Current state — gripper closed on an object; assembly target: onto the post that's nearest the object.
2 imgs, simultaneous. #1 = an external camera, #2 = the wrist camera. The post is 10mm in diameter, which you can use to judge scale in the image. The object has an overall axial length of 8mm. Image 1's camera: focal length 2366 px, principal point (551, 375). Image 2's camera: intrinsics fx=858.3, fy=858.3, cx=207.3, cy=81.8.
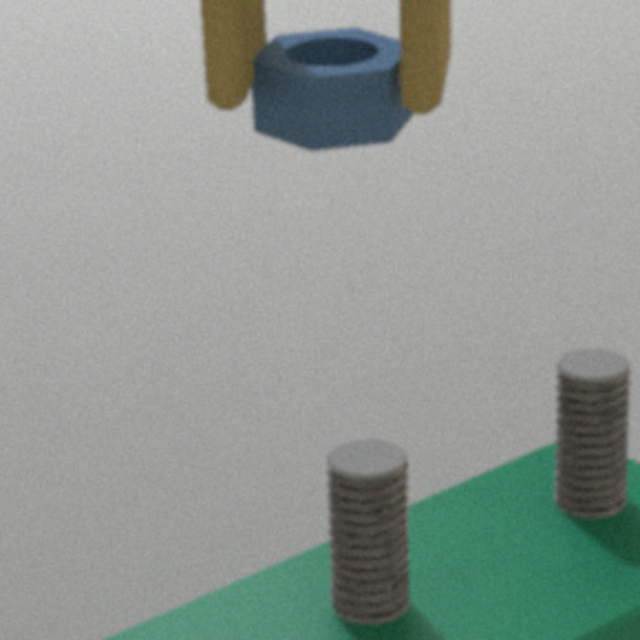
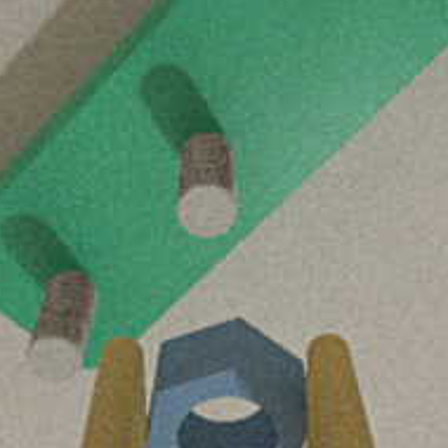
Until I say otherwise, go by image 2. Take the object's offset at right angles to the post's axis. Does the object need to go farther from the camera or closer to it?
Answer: Farther from the camera, by 1.1 mm.
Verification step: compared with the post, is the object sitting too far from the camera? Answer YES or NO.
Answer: NO
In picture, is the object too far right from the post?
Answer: Yes
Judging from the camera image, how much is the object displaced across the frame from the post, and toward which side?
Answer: 2.6 mm toward the right
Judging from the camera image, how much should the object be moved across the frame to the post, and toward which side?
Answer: 2.6 mm toward the left
